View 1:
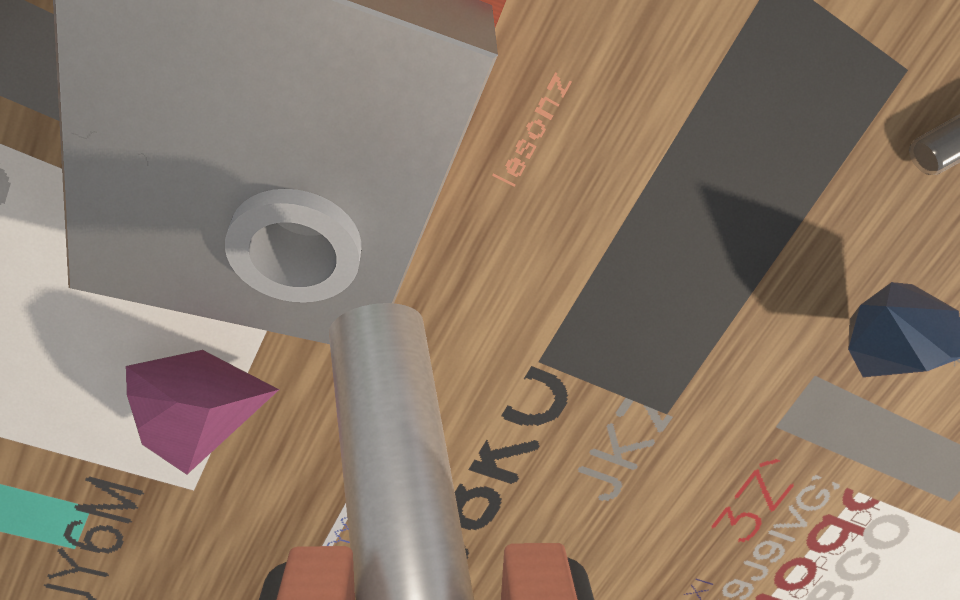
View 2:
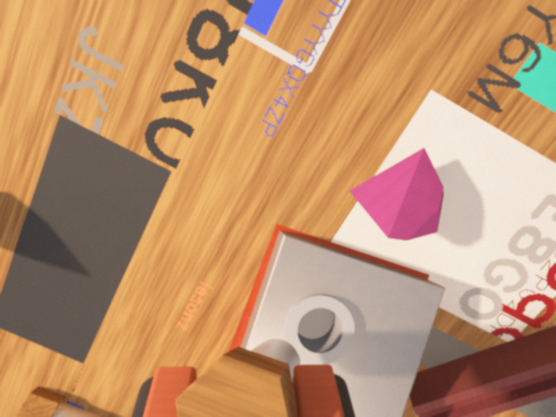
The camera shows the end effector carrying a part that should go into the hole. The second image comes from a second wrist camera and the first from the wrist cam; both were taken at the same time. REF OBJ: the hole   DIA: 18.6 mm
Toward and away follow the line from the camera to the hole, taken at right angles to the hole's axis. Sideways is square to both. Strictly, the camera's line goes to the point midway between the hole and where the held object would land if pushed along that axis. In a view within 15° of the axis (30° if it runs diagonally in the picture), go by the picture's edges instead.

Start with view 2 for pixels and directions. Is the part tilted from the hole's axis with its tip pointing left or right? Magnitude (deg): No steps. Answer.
right, 5°
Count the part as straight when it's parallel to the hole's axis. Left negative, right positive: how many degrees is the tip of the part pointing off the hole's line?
5°
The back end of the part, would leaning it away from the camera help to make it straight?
Yes
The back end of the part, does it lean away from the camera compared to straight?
No
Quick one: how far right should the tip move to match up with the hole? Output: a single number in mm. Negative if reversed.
20
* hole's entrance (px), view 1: (293, 256)
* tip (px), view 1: (376, 328)
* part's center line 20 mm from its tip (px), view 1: (390, 428)
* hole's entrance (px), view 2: (320, 330)
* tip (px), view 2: (275, 365)
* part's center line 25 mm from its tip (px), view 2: (266, 378)
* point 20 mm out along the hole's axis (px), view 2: (330, 347)
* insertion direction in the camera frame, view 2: [-0.08, -0.03, 1.00]
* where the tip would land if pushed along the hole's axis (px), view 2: (270, 341)
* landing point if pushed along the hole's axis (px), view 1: (385, 243)
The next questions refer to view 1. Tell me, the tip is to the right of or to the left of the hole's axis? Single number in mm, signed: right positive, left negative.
19
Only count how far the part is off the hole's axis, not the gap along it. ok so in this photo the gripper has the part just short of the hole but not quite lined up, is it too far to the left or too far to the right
too far to the right
